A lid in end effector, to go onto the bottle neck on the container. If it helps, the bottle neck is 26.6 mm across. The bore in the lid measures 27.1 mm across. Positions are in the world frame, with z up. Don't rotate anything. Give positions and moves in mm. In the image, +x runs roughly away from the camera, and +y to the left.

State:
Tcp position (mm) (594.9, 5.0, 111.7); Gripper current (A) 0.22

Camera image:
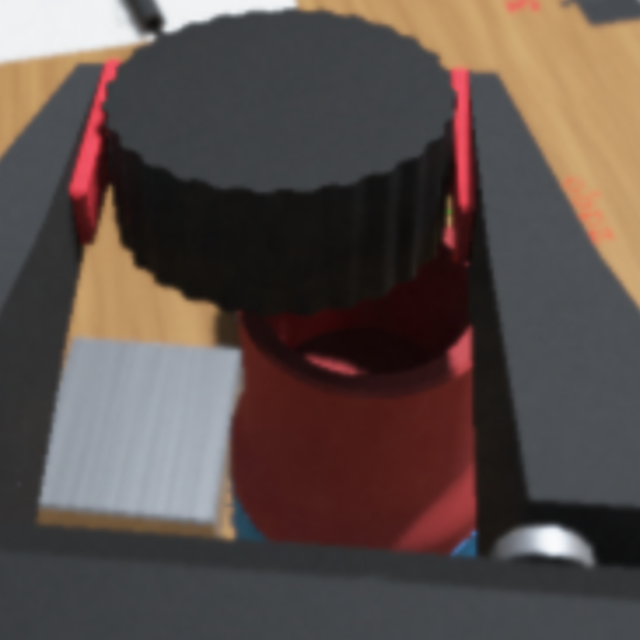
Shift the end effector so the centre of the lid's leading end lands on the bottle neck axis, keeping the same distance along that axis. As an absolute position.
(594.7, -3.7, 111.7)
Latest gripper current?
0.22 A
